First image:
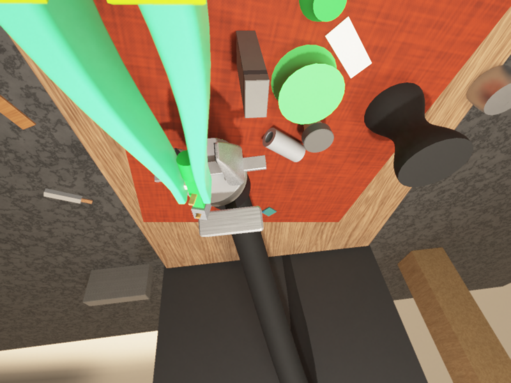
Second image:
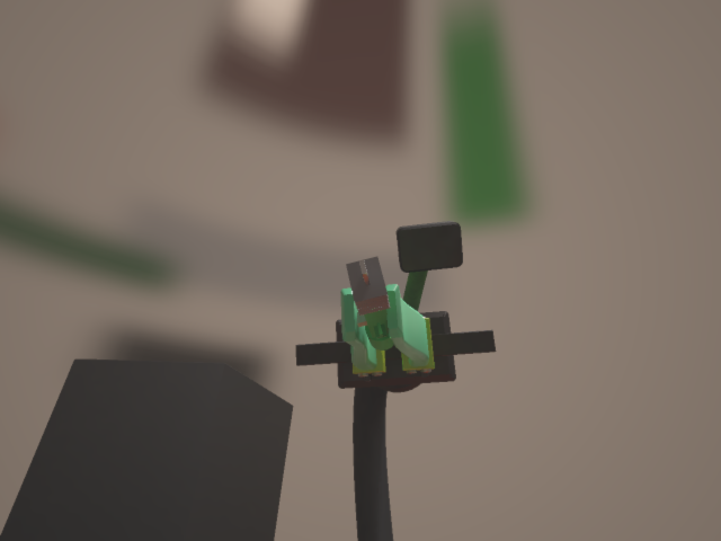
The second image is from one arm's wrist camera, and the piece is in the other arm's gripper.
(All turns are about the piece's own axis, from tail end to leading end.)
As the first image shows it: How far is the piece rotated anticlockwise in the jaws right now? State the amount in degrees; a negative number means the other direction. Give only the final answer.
-10

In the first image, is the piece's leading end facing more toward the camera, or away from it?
Away
